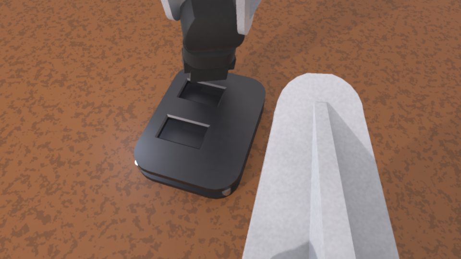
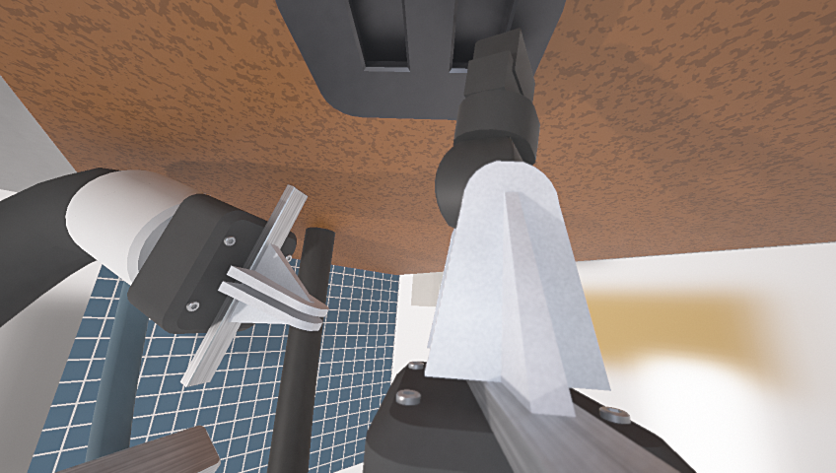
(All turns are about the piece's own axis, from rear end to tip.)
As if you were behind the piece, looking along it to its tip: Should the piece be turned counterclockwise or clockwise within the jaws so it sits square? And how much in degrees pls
28 degrees clockwise
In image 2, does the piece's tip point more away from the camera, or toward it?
Away
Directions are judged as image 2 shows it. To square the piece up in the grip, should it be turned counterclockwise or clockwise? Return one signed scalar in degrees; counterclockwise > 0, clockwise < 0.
-28
